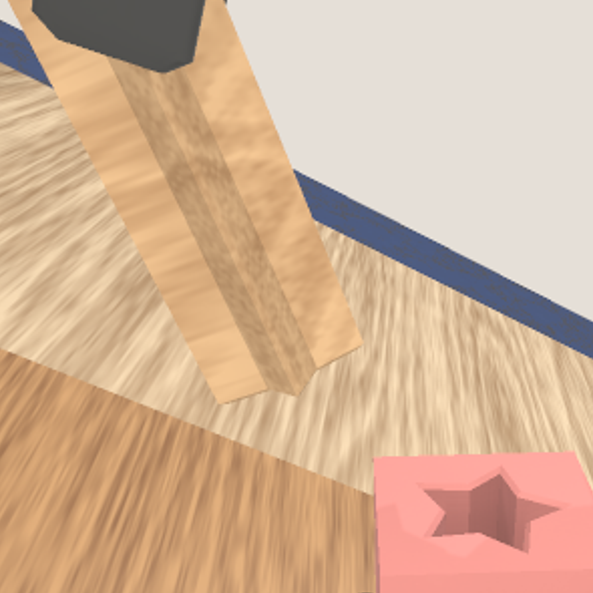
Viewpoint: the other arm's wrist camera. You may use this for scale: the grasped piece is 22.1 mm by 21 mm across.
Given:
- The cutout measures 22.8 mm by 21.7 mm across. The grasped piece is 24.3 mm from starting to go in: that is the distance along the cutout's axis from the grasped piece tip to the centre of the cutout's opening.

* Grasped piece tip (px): [290, 368]
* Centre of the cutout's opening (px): [487, 506]
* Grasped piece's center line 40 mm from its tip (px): [162, 90]
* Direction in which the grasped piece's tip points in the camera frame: [0.34, 0.80, 0.50]
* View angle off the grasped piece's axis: 67°
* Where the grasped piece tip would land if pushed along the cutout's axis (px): [300, 510]

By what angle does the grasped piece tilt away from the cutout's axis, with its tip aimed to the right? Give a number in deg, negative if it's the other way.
19

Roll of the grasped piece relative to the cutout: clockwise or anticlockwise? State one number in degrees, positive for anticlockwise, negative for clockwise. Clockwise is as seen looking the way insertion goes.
-9

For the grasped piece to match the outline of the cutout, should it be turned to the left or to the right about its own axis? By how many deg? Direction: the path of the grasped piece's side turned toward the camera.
Right, 9°

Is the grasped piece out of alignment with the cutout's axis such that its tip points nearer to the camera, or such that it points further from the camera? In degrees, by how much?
Further, 3°
